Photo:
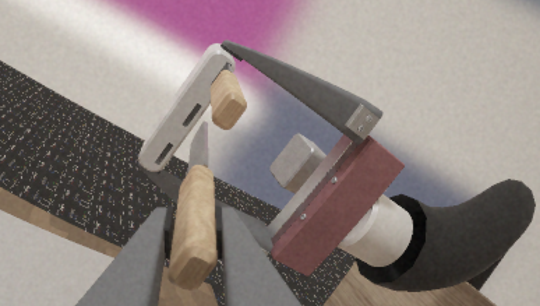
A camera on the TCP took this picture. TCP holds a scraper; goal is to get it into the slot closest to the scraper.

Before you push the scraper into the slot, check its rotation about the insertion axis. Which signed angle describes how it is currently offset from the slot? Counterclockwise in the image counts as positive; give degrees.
+5°
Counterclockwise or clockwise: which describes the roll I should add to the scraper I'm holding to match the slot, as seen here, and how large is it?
Clockwise, 5°.
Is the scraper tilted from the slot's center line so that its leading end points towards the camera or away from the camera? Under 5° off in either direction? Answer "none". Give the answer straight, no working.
none
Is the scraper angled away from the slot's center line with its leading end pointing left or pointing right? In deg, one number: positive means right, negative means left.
0
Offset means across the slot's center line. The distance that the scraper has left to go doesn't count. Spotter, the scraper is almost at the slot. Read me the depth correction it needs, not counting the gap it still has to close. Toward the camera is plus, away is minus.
+1.4 mm
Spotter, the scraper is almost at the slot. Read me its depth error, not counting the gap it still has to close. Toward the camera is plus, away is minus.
-1.4 mm
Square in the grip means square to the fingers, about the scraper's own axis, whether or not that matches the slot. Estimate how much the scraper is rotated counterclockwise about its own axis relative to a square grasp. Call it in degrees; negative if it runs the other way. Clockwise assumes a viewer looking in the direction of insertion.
-30
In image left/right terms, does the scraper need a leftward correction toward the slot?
Yes
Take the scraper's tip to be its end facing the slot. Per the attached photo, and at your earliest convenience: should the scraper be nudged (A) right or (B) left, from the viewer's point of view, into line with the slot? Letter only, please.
B
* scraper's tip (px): (199, 129)
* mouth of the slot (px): (191, 115)
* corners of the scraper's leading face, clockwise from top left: (203, 120), (205, 121), (195, 137), (193, 136)
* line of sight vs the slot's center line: 15°
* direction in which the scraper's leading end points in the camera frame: [0.01, -0.24, 0.97]
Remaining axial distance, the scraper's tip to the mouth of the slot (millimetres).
Unclear at this size: about 6 to 32 mm. A closer look would settle it.
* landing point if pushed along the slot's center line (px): (199, 118)
